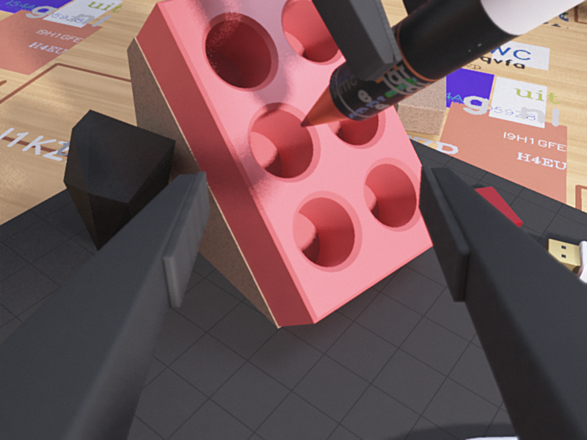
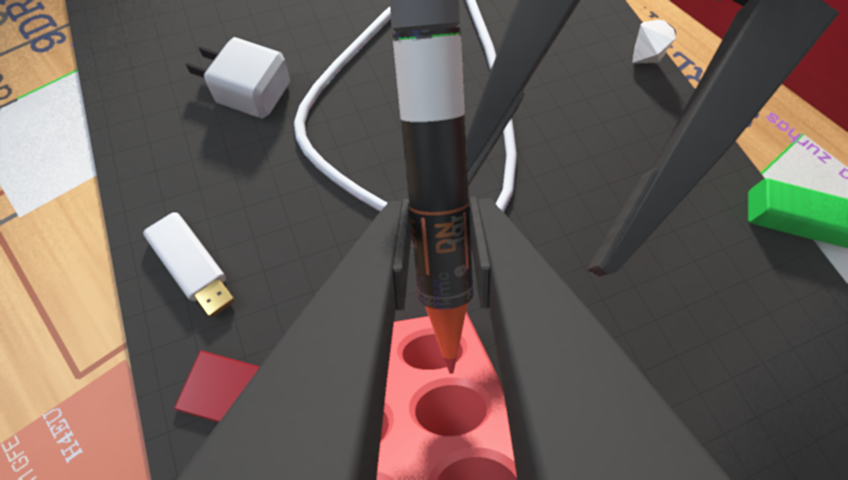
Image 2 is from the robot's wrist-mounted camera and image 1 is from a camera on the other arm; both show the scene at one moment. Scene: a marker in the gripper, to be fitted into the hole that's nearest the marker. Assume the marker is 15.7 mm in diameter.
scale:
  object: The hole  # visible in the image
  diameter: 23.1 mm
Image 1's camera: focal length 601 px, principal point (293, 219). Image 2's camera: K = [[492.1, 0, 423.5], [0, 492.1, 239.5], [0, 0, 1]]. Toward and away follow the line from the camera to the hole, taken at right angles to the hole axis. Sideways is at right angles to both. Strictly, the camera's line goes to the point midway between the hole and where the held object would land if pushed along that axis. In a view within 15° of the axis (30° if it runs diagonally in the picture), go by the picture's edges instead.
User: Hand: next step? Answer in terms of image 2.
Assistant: It's lined up and straight, so push it straight in.
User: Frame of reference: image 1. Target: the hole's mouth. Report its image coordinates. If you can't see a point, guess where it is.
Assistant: (285, 142)
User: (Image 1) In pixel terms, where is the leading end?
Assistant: (302, 125)
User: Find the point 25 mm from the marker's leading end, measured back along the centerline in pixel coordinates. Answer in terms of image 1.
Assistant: (350, 94)
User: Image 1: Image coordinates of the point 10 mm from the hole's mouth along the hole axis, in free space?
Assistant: (300, 132)
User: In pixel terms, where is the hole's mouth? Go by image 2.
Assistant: (450, 404)
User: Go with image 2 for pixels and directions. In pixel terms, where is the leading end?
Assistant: (451, 372)
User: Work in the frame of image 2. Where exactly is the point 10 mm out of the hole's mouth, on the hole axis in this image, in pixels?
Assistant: (448, 379)
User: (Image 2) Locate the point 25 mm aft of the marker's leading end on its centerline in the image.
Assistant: (446, 301)
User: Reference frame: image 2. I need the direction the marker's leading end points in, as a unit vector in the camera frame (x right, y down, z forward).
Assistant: [0.08, 0.92, 0.38]
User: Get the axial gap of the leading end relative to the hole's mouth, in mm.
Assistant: 13.6 mm
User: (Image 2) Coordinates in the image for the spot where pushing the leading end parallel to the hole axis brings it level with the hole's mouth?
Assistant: (454, 407)
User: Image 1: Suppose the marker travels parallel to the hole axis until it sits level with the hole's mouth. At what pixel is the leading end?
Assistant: (281, 139)
